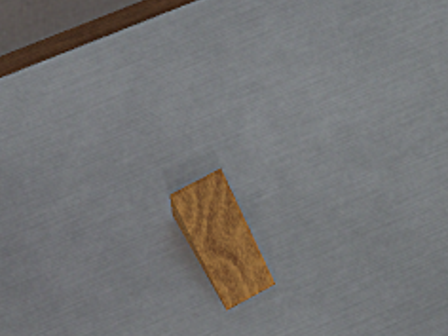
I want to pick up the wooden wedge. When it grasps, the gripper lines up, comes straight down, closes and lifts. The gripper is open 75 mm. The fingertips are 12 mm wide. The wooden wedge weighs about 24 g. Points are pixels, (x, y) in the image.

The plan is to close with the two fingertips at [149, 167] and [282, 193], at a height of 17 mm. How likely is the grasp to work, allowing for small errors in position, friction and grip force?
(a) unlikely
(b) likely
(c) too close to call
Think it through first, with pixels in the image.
Way in: clear.
The fingers overlap it by 20 mm from their tips.
They meet a corner or a slope.
That's too steep for friction to hold.
Answer: a
